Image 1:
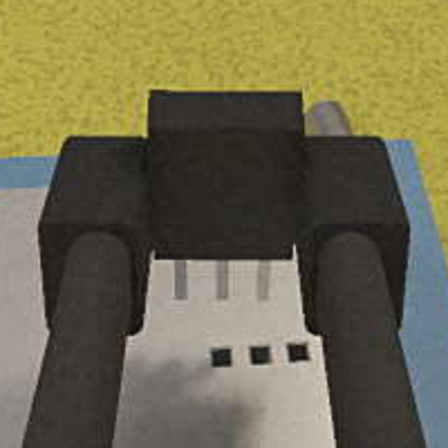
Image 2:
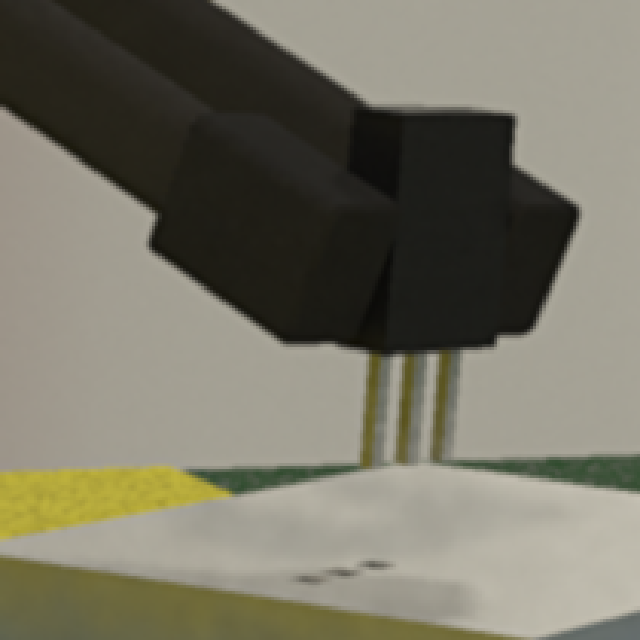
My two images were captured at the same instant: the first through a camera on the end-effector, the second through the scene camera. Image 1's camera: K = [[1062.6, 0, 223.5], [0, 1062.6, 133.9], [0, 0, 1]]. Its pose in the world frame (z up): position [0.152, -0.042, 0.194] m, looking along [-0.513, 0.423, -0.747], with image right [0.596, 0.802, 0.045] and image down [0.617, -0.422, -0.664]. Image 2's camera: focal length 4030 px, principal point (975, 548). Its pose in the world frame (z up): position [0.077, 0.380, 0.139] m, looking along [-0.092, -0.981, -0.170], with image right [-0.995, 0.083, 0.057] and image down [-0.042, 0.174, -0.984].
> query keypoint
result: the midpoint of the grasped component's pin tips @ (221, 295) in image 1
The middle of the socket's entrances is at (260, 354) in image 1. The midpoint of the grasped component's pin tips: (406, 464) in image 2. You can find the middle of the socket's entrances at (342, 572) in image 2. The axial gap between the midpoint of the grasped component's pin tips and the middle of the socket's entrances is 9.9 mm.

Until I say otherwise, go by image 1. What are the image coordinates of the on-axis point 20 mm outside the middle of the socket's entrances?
(272, 267)

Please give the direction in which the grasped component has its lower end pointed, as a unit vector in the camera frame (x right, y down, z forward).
[-0.01, 0.69, 0.72]

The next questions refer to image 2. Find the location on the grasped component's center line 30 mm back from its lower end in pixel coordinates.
(433, 143)

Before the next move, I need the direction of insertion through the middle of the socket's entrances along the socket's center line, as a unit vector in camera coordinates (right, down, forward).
[-0.06, 0.98, 0.17]

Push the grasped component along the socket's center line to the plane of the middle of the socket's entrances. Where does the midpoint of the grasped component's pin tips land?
(402, 568)

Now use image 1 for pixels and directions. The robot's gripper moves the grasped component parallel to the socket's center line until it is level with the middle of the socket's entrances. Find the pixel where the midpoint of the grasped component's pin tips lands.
(218, 336)

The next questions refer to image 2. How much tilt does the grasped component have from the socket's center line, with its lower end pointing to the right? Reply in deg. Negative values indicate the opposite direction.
-3

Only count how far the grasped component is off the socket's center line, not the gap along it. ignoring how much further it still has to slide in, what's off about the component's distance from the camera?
it's too far

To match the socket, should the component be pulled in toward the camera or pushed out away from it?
Pulled in

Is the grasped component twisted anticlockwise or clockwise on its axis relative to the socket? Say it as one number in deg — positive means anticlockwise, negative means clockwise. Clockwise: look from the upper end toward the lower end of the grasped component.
-6

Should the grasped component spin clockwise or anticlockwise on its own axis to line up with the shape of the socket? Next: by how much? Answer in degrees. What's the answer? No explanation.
Anticlockwise, 6 degrees

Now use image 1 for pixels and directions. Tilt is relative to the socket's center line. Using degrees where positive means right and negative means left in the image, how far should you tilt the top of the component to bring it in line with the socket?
2°

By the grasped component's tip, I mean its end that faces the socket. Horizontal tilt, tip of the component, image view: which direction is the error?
Right
